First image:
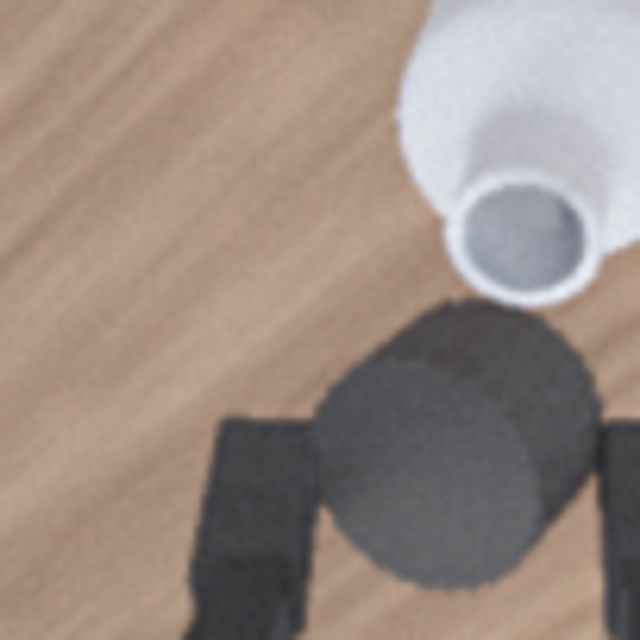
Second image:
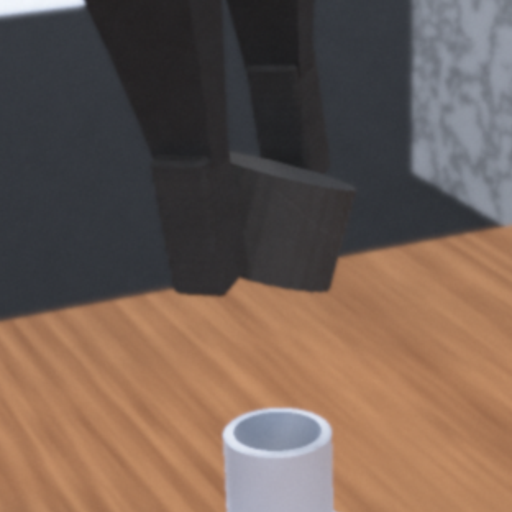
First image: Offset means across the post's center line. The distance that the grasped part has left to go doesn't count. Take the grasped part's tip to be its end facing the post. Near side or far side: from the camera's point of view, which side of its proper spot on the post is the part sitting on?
Far side
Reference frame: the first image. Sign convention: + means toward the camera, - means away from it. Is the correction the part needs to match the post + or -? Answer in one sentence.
The correction is +.
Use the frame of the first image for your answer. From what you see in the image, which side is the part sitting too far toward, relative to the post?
The right
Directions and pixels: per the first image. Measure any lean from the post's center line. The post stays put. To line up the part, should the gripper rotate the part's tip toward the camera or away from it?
Rotate the tip 7° toward the camera.
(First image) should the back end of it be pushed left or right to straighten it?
right
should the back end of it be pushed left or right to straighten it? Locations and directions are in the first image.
right
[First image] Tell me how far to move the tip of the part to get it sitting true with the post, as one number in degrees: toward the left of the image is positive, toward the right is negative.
19°
